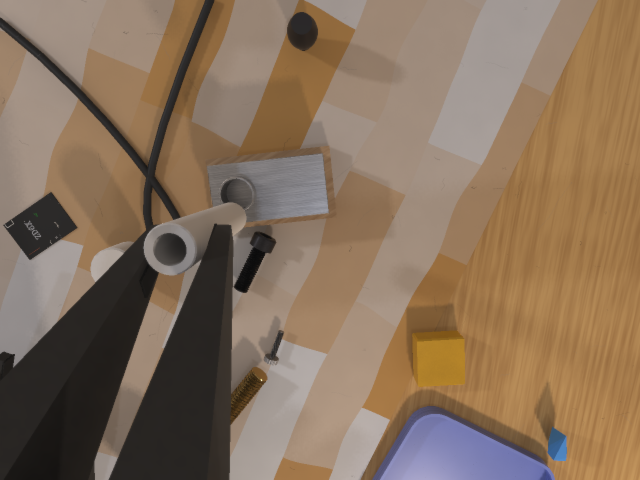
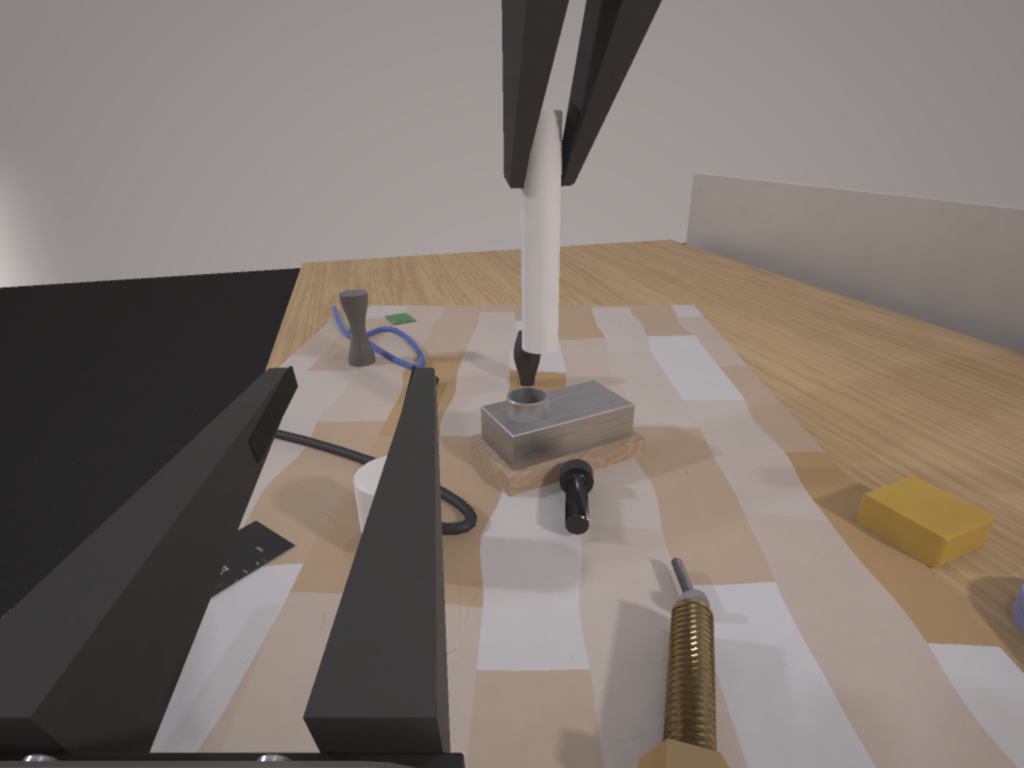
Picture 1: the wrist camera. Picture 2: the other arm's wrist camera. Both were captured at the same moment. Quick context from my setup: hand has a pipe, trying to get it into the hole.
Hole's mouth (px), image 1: (236, 194)
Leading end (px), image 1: (230, 218)
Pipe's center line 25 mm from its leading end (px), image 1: (222, 222)
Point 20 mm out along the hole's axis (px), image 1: (230, 196)
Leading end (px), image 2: (540, 347)
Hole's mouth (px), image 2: (527, 395)
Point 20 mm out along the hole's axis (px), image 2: (527, 363)
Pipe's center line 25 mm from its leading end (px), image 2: (540, 302)
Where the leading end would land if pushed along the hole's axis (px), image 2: (539, 403)
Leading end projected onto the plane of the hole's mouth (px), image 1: (240, 213)
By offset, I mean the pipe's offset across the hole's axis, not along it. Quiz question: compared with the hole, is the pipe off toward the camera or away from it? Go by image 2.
Toward it
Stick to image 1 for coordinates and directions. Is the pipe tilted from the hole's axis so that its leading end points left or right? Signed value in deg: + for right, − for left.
0
